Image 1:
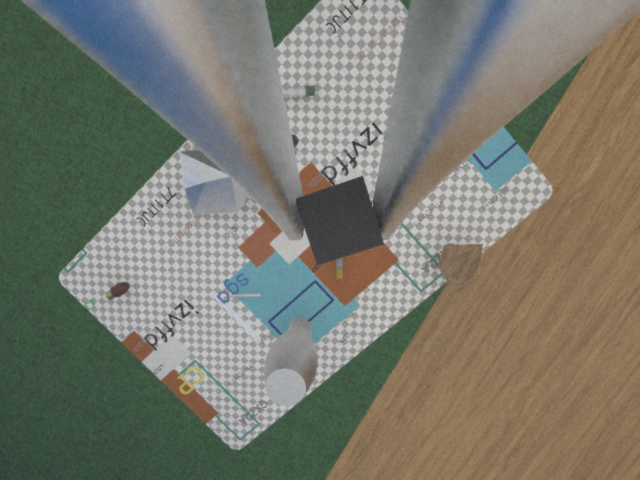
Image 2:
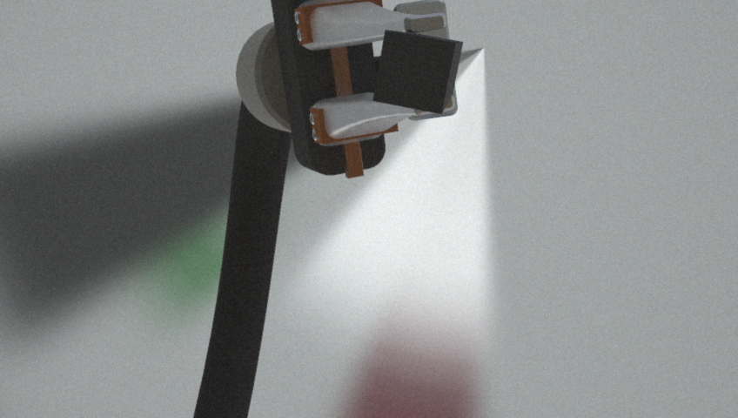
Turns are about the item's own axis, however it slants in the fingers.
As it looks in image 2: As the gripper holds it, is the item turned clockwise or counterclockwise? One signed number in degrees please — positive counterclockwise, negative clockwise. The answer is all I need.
-18

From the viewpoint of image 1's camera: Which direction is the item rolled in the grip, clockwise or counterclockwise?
Counterclockwise

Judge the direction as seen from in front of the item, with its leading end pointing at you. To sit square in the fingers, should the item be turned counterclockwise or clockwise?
Counterclockwise

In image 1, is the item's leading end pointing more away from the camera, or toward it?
Away

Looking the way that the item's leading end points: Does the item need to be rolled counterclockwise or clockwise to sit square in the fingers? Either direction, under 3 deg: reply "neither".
Clockwise
